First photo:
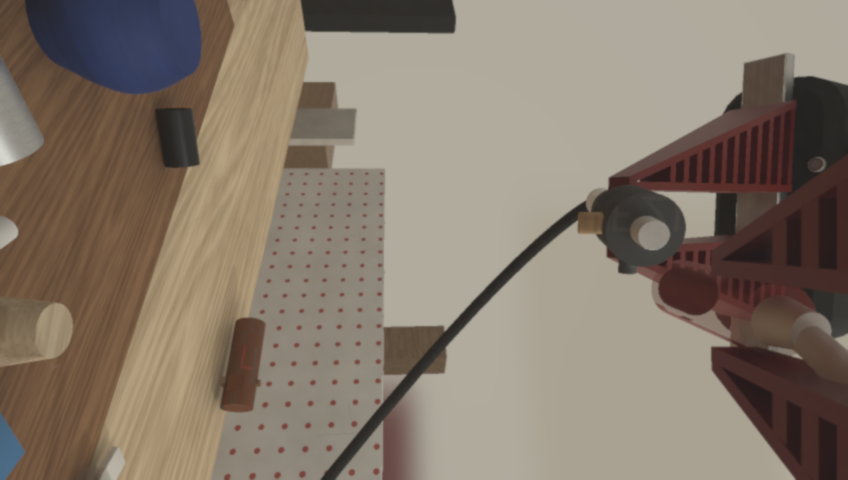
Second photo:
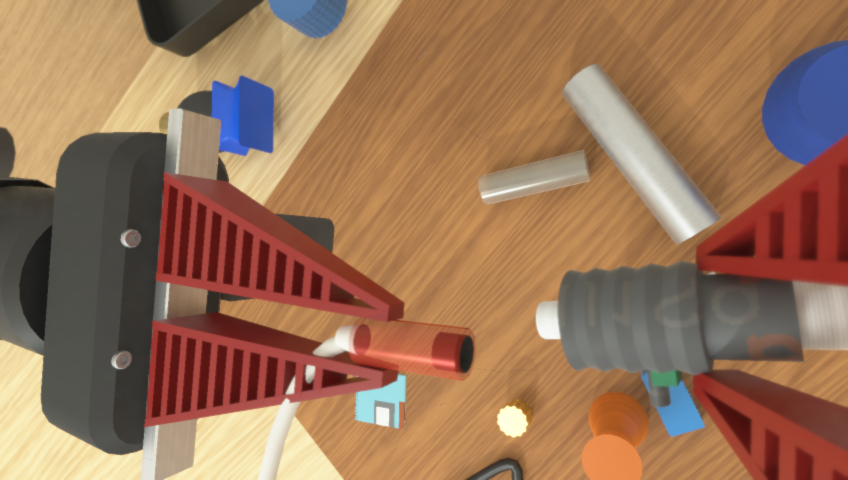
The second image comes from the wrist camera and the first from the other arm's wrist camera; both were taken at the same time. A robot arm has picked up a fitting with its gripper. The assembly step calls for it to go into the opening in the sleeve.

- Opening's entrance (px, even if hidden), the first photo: (678, 287)
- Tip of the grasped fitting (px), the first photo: (653, 235)
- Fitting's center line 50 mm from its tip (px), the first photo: (605, 205)
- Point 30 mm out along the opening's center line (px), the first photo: (617, 267)
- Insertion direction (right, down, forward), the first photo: [0.00, 0.08, -1.00]
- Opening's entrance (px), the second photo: (466, 354)
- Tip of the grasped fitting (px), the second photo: (543, 320)
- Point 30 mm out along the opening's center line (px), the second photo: (618, 375)
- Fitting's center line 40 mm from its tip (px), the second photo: (805, 314)
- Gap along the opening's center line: 16.7 mm
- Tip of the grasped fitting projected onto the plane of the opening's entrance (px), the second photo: (463, 312)
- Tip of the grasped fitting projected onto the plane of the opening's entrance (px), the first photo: (693, 241)
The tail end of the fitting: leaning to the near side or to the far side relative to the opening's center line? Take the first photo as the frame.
Far side
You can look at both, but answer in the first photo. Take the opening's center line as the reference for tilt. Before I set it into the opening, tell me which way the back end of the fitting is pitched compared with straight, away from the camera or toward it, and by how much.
Away from the camera by 6°
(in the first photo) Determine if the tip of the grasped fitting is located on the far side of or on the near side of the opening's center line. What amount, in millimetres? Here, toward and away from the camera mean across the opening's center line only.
Far side, 0.4 mm
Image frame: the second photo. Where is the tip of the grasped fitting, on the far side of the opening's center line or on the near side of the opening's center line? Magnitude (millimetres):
Near side, 4.3 mm
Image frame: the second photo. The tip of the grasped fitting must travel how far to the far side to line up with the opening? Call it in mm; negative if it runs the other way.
4.3
